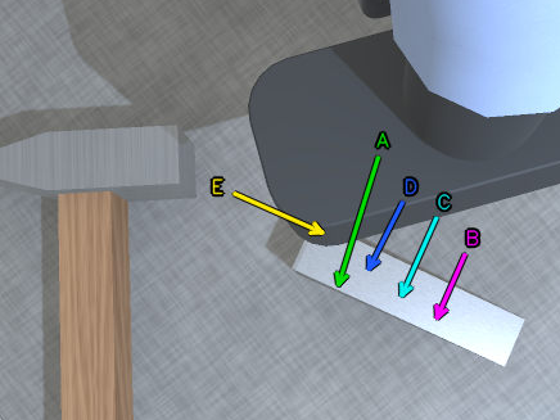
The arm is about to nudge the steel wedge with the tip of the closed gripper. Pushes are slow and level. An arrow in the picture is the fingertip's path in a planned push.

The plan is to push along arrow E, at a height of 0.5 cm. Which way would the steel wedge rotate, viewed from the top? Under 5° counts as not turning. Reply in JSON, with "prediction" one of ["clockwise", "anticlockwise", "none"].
{"prediction": "none"}
